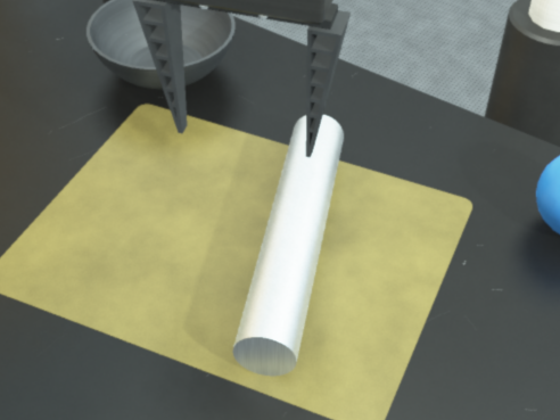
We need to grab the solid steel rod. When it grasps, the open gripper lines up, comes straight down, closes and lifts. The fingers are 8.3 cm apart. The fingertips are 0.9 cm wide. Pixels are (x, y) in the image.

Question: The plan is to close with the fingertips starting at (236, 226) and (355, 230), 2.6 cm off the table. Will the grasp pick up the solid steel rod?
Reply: No.
